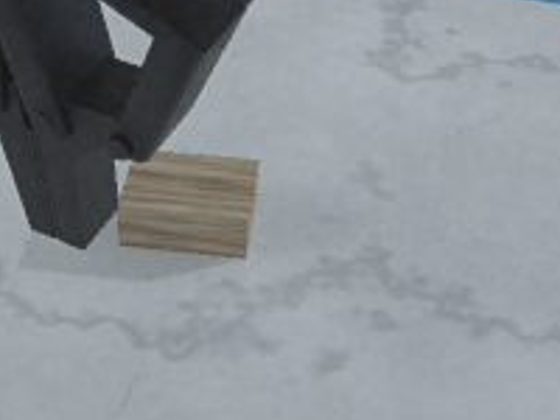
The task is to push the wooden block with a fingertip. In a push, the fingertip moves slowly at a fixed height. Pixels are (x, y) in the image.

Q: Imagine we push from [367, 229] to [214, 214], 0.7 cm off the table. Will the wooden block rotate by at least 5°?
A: Yes
